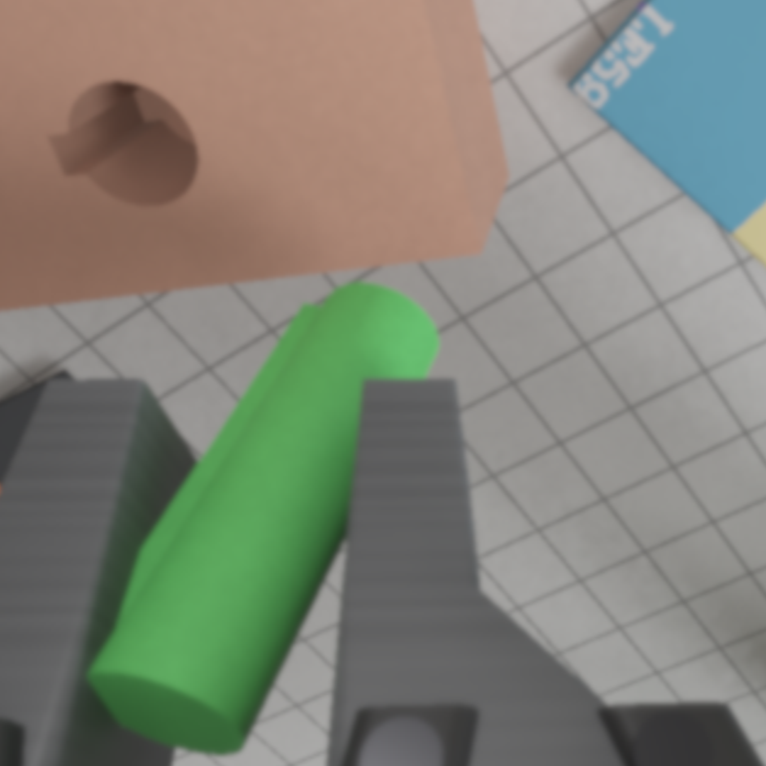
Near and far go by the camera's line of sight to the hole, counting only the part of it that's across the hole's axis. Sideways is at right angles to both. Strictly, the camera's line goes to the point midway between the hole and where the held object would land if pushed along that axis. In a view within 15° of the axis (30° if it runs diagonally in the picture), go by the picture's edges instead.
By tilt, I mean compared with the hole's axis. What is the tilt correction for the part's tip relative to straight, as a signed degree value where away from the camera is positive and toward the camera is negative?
+17°
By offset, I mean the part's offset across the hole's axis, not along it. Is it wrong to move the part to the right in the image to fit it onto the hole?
Yes
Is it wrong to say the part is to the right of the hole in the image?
No
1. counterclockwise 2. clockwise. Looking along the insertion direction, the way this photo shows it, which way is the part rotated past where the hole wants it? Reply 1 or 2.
2
